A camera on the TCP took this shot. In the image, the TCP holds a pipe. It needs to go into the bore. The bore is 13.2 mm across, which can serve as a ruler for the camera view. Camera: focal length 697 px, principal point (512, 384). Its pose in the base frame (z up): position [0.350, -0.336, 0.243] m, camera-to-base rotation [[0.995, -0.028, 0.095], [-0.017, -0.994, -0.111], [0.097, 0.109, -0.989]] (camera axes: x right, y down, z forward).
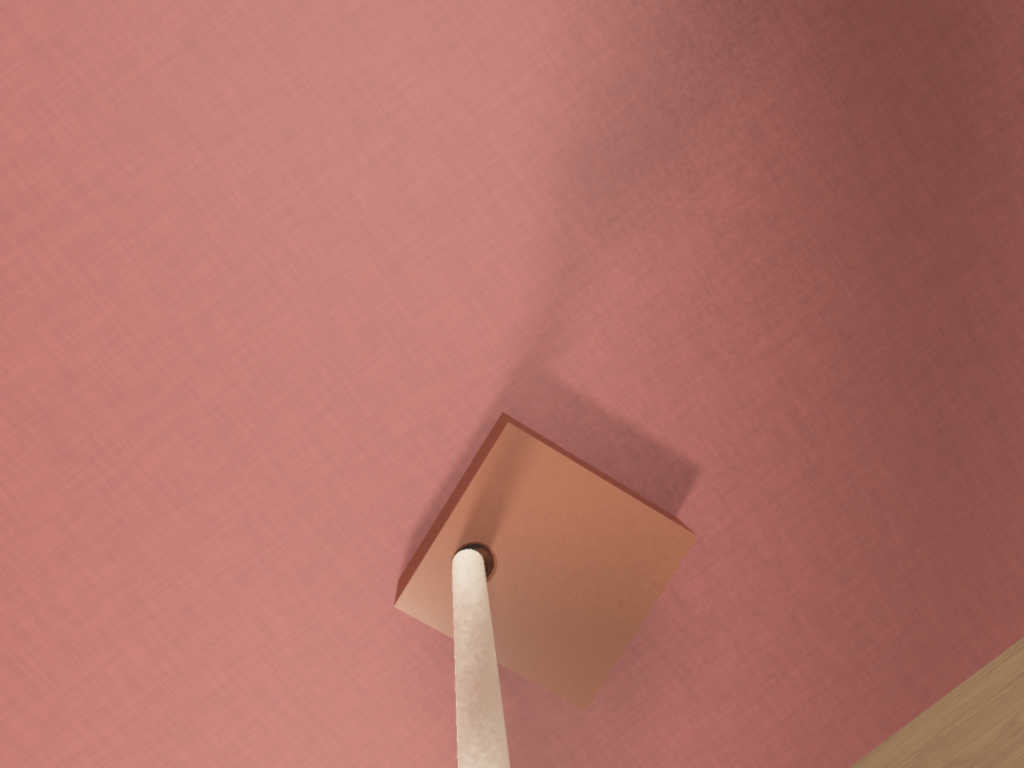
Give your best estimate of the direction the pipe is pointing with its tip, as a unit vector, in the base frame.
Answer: [0.00, 0.10, -1.00]
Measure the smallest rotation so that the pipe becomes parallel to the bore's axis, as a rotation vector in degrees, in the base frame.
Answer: [-6, 0, 0]
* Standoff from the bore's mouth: 1.8 mm
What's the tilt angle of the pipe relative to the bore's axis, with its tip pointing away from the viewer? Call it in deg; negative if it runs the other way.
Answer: -6
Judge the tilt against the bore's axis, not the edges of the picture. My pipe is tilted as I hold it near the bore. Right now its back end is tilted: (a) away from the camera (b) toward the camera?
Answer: a
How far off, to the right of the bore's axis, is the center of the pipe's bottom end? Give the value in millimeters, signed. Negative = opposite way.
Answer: -2.1
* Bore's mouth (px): (474, 564)
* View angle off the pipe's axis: 26°
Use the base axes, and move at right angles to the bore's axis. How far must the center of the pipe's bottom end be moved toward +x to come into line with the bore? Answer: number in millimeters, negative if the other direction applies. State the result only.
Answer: 2.2
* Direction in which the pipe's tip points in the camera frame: [-0.10, -0.20, 0.97]
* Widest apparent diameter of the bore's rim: 40 px
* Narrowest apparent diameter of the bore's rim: 38 px
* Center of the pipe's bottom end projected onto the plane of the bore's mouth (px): (467, 562)
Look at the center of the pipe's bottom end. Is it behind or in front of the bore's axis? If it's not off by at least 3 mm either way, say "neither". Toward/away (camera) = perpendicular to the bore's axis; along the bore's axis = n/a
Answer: neither
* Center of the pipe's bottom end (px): (467, 564)
